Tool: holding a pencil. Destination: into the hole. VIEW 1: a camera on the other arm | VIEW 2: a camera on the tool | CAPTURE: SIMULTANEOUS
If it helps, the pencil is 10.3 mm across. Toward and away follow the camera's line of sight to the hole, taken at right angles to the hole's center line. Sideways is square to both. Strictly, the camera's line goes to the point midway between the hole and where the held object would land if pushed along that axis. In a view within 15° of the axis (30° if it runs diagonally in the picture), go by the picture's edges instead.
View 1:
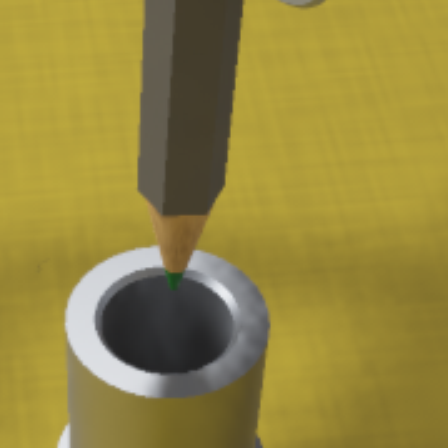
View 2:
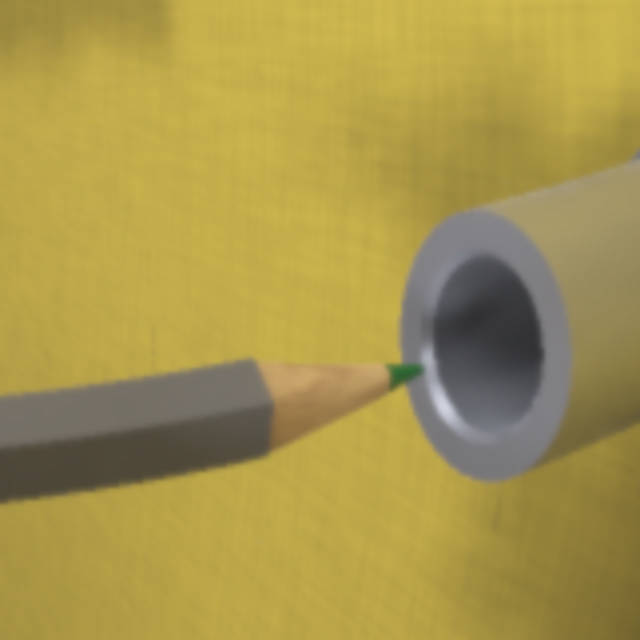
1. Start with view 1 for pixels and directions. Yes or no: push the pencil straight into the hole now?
No. Swing the pencil's rear end 2° away from the camera, pivoting on its leading end. Then guide it straight in.
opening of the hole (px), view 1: (167, 319)
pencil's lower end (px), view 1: (173, 287)
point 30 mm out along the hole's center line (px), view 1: (175, 143)
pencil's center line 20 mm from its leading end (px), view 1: (181, 174)
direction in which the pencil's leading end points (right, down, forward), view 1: [0.00, 0.62, 0.79]
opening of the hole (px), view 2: (478, 347)
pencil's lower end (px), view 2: (421, 368)
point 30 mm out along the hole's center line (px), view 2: (192, 421)
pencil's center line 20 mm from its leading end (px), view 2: (225, 416)
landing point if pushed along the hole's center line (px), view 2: (475, 352)
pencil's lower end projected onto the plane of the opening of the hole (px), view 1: (172, 320)
